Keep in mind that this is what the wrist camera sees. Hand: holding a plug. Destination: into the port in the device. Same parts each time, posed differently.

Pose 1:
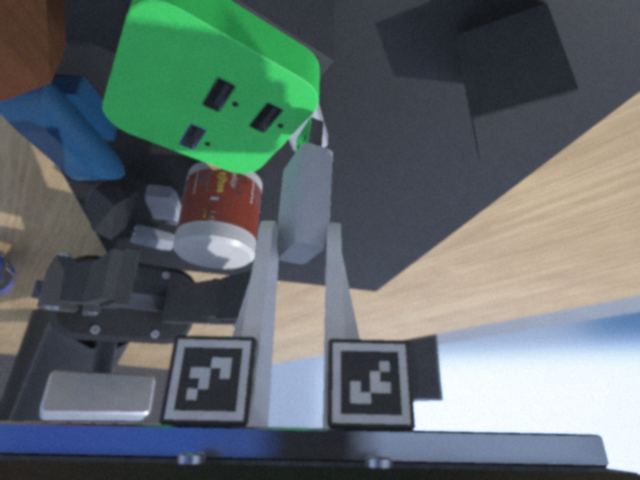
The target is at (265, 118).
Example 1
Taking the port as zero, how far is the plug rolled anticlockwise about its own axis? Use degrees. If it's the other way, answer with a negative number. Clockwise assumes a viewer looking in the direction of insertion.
11

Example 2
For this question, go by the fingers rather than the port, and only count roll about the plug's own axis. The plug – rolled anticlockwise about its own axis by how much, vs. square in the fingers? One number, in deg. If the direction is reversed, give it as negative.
-24
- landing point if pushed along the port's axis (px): (309, 123)
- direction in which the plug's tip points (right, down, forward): [0.05, -0.91, 0.41]

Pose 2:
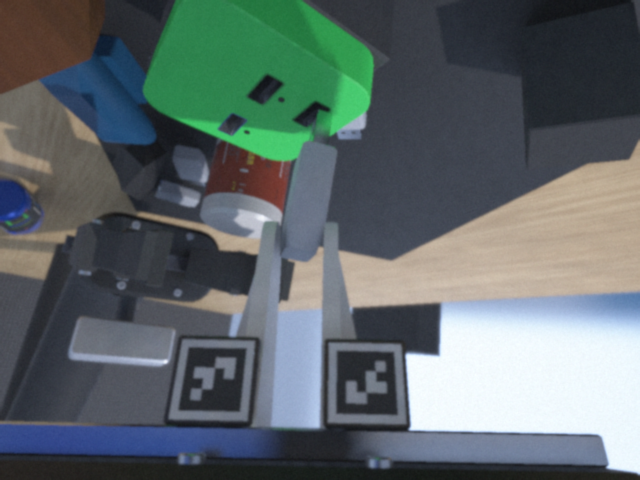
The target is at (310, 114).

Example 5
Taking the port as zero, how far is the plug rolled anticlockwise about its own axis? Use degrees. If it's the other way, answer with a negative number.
22

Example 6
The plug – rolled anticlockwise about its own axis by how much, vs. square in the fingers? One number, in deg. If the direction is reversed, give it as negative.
-12

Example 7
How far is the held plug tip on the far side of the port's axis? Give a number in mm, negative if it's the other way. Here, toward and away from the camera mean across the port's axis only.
1.8
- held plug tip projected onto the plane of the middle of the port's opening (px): (321, 120)
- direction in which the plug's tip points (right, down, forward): [0.16, -0.95, 0.27]
